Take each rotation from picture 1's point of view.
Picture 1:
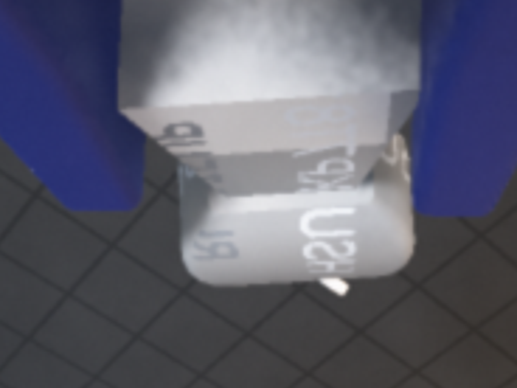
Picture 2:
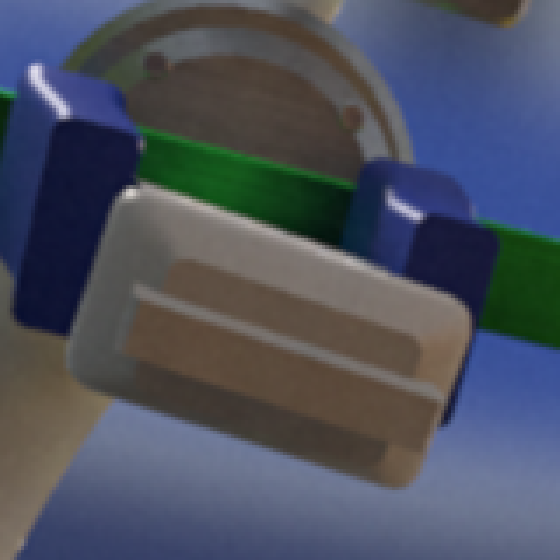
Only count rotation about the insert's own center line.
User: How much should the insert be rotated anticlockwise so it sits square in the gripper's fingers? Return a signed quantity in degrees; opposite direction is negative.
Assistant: -4.7
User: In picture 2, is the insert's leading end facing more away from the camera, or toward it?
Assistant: Toward
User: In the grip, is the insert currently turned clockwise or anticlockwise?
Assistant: Anticlockwise
